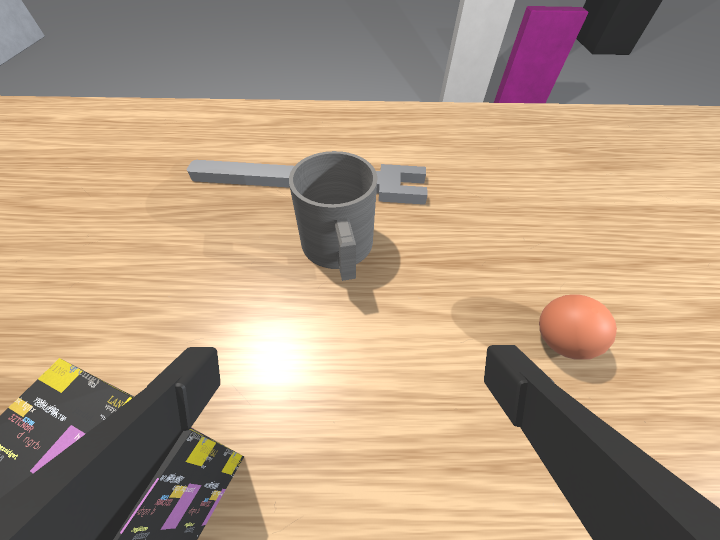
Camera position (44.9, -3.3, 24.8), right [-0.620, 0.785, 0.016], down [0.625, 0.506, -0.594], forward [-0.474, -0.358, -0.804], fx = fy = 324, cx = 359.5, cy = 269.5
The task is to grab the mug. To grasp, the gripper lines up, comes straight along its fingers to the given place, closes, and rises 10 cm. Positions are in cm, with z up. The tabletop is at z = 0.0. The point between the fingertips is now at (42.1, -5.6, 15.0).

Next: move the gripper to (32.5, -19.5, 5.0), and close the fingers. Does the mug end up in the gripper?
No.

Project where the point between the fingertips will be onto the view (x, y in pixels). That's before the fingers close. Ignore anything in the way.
(297, 220)

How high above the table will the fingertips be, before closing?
5.0 cm
